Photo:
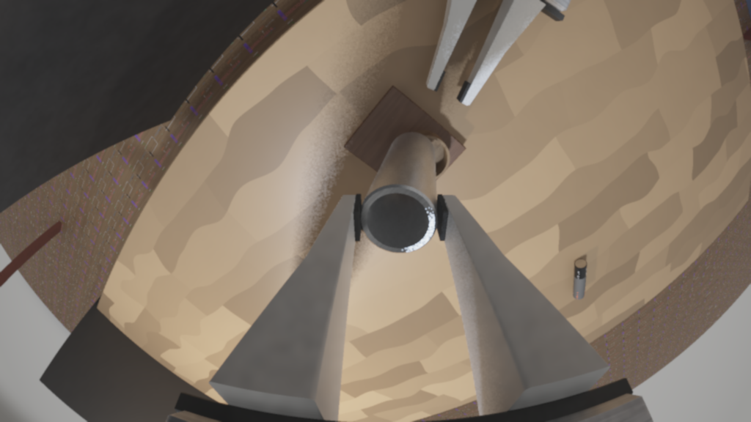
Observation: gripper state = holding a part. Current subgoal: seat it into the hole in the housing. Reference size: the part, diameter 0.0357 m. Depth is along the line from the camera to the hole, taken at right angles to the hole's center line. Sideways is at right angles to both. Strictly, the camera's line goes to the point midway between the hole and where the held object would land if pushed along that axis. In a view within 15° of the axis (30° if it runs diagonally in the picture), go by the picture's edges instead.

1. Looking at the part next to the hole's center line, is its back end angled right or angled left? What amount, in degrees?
8 deg left
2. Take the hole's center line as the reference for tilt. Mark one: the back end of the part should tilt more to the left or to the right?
right
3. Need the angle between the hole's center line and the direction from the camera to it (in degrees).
20
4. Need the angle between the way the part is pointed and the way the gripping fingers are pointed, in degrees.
9
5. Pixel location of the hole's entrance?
(426, 159)
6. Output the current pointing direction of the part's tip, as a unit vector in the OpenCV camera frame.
[0.15, -0.45, 0.88]
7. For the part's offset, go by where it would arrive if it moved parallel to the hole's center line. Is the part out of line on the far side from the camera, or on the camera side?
On the camera side, 11.5 mm.
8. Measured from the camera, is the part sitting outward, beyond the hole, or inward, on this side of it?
Inward
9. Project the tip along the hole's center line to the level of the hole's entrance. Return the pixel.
(411, 150)
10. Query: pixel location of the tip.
(412, 154)
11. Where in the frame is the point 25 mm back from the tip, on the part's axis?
(410, 164)
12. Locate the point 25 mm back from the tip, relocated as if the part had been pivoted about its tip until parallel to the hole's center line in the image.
(415, 164)
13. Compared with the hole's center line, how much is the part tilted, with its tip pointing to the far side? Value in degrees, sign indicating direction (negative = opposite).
4
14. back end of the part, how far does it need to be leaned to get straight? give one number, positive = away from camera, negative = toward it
+4°
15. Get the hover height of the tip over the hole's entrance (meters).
0.0103
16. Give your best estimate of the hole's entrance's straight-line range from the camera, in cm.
24.7 cm
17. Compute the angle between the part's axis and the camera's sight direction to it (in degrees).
17
